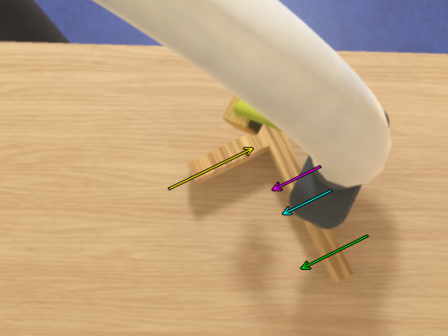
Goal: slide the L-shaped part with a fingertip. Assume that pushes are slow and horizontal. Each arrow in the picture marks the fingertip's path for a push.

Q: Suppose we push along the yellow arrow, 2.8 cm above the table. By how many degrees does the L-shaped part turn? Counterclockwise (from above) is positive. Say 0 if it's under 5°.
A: -24
